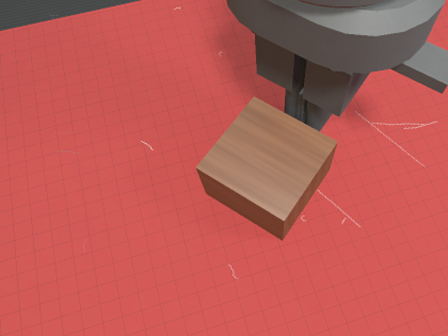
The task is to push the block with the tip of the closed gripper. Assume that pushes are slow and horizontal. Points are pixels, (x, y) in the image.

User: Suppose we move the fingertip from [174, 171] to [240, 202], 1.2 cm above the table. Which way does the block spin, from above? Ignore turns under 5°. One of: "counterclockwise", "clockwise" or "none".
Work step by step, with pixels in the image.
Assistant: In the image, it goes mostly right.
The center of mass is at [268, 169].
The push's line passes below the center of mass.
Pushing right, below the center of mass, turns it counterclockwise.
Answer: counterclockwise
